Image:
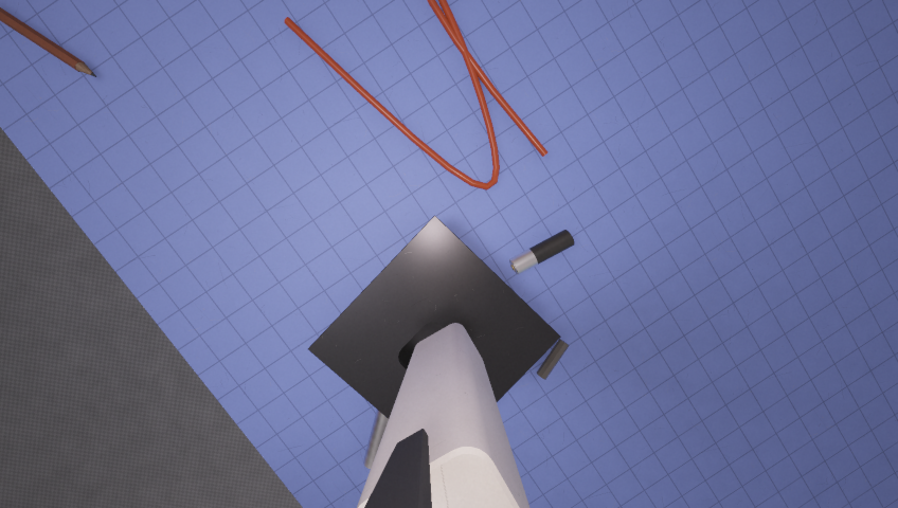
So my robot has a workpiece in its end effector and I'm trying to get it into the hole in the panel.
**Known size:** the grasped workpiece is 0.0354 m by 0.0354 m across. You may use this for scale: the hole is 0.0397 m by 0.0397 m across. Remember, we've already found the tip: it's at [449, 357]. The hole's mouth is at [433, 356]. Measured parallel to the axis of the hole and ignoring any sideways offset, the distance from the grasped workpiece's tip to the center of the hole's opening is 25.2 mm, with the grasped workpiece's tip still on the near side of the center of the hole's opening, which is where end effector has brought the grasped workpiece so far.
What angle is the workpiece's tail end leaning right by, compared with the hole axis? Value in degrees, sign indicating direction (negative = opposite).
-2.6
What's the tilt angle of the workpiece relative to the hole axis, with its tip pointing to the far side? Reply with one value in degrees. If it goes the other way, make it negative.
+4.9
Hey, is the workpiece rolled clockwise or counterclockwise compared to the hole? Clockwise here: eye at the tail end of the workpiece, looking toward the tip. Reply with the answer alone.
Clockwise
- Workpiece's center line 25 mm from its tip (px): [449, 371]
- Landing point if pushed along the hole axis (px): [447, 342]
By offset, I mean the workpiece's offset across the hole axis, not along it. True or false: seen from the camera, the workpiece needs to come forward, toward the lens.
False
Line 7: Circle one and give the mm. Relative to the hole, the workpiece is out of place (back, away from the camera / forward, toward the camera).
Forward, toward the camera, 8.8 mm
